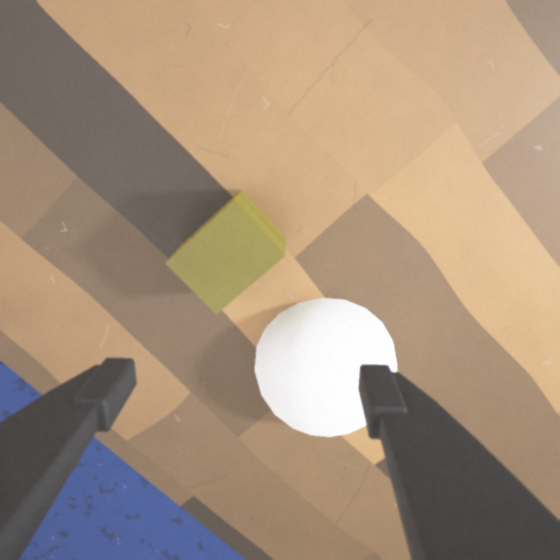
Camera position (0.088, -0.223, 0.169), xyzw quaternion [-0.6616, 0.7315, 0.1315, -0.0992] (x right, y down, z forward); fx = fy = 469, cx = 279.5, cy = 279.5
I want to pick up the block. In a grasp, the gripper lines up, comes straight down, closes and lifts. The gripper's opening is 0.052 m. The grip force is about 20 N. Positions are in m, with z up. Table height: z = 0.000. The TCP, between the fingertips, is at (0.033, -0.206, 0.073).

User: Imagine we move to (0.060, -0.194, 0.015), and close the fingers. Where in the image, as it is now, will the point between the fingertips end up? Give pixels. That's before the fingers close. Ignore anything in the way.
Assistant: (216, 217)

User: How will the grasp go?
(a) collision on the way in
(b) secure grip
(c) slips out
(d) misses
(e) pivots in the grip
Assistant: c
